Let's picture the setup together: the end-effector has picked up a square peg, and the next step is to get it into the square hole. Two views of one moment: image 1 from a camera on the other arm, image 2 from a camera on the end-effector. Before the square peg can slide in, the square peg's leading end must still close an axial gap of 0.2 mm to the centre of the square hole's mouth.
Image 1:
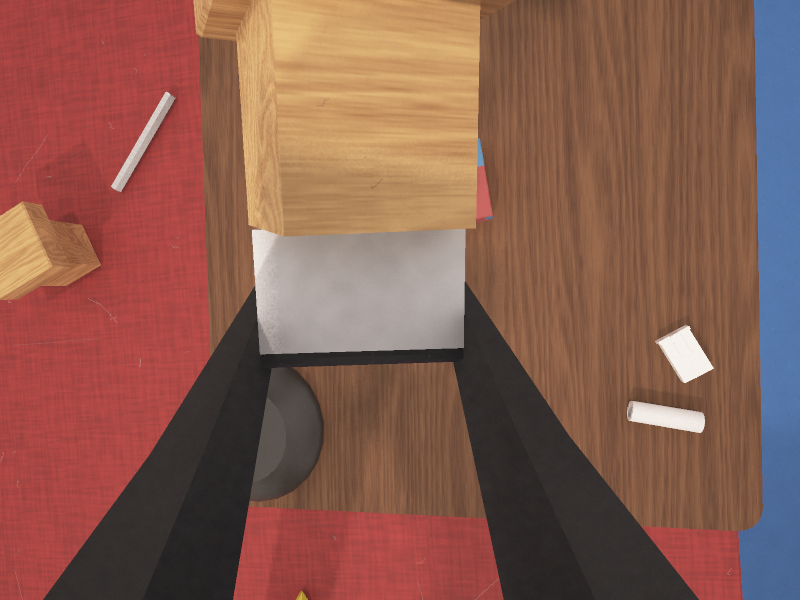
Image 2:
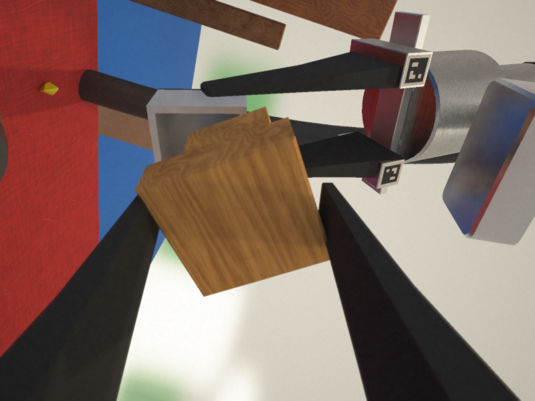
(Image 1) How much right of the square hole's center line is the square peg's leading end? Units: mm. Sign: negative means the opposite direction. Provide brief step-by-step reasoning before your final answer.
Leading end at (353, 226), square hole at (360, 222)
Gap along the axis ≈ 0.2 mm
Pushed straight in, it lands at (353, 227)
Its miss has a component of 7.1 px left
Scale that way ≈ 4.6 px/mm
Offset = 7.1 / 4.6 = 1.5 mm
Final answer: -1.5

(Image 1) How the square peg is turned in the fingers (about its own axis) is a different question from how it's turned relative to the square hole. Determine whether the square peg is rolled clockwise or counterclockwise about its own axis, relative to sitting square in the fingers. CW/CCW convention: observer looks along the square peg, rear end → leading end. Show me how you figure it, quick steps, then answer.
Across its leading end, its midline runs from (263, 229) to (430, 223)
Square in the fingers, that would run from (263, 227) to (440, 225)
So it's rolled about 20° counterclockwise
Final answer: Counterclockwise

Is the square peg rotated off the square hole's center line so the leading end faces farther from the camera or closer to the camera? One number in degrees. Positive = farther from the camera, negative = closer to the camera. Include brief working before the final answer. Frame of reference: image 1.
Leading end at (353, 226)
30 mm back along its center line: (348, 66)
If it were straight, that would be at (348, 66)
The difference has a component of 0.1 px closer to the camera
At about 1.26 px/mm, that's 0.1 / 1.26 = 0.1 mm
Its rear end leans asin(0.1 / 30) = 0° that way
Final answer: 0

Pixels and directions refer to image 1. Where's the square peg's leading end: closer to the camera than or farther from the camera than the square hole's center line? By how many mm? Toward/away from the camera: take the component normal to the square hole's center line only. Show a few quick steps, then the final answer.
Image 1: leading end at (353, 226), square hole at (360, 222)
Image 2: leading end at (241, 155), square hole at (200, 151)
Let g be the gap along the axis, d the offset away from image 1's camera, and s the offset to the right in image 1
s ≈ -1.5 mm
In image 1 it looks -0.8 mm out along the axis: 1.0 g + 0.05 d = -0.8
In image 2 it looks 18.2 mm across the axis (right is positive): -0.96 d - 0.27 s = 18.2
Solving: g = 0.1 mm, d = -18.5 mm
Final answer: Closer, 18.5 mm

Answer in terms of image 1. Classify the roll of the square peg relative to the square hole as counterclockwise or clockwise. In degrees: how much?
Counterclockwise, 20°

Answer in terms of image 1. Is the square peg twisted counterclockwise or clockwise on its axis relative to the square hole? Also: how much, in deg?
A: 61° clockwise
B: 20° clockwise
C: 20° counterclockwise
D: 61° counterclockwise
C
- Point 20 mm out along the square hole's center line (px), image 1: (357, 134)
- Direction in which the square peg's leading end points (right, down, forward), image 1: [0.01, 0.98, 0.20]
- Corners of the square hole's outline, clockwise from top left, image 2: (154, 113), (239, 113), (240, 185), (165, 186)
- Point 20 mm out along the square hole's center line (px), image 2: (195, 172)
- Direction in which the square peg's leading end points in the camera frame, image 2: [-0.07, -0.53, 0.84]
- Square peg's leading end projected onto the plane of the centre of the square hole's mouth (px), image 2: (241, 154)
